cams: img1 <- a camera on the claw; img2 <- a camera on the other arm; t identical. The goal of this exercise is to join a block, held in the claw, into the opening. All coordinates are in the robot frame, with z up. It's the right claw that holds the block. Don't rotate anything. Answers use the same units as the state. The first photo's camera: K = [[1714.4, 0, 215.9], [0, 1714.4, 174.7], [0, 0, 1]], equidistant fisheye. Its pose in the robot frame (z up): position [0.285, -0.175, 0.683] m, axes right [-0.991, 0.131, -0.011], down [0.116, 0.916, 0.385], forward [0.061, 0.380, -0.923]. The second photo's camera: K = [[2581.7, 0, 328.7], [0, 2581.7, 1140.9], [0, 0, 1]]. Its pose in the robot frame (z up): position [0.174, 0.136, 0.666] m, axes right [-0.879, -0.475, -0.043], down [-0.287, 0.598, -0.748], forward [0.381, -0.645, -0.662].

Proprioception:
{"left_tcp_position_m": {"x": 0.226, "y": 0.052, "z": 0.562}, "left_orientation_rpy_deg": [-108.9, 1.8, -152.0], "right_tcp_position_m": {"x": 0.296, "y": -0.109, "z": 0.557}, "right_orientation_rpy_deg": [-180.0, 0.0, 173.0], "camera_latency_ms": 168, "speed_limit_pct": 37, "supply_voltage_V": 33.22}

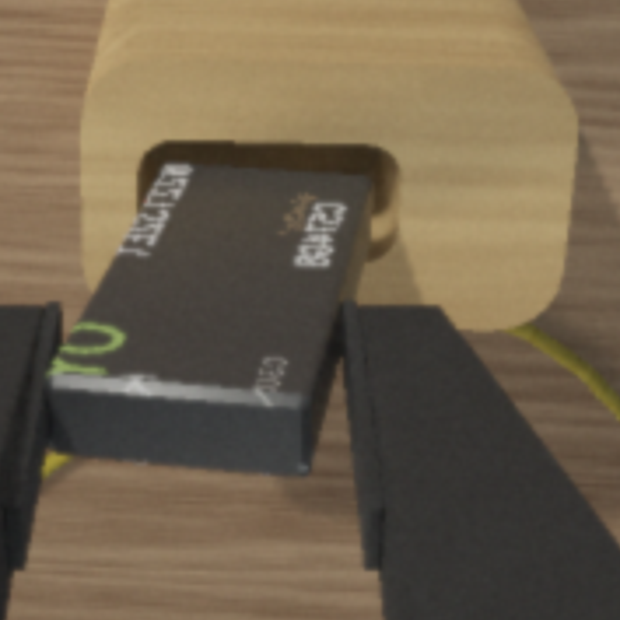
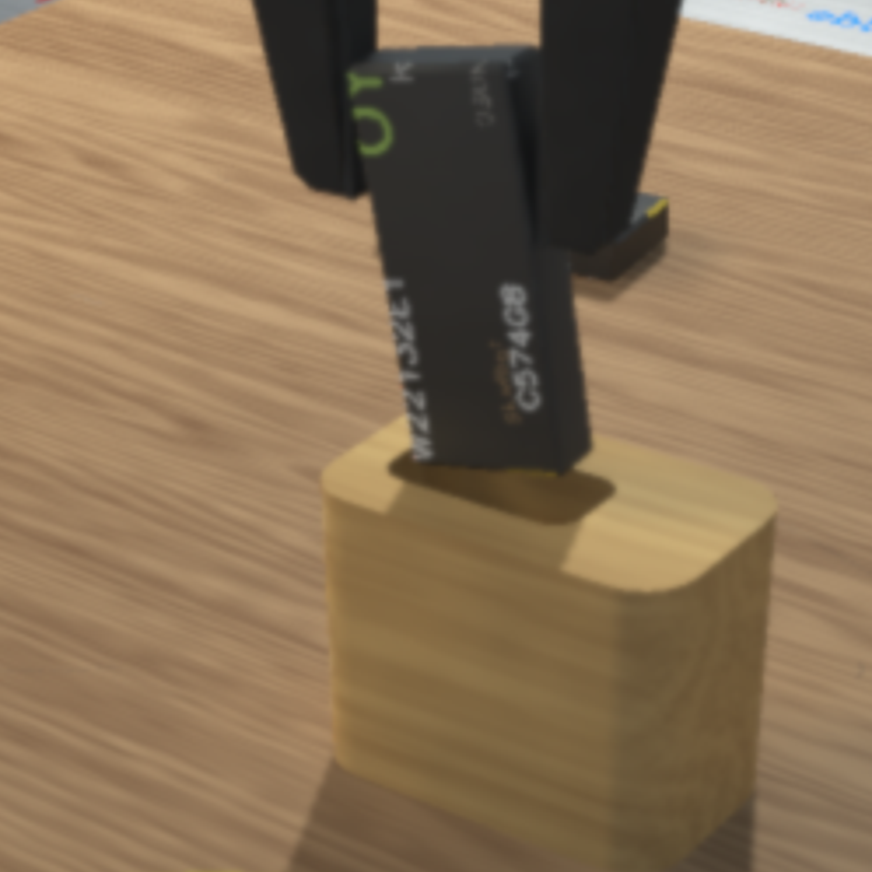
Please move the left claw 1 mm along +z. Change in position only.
{"x": 0.000, "y": 0.000, "z": 0.001}

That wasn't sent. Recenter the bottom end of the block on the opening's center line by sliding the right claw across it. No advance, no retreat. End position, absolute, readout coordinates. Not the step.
{"x": 0.296, "y": -0.108, "z": 0.557}

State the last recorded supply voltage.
33.22 V
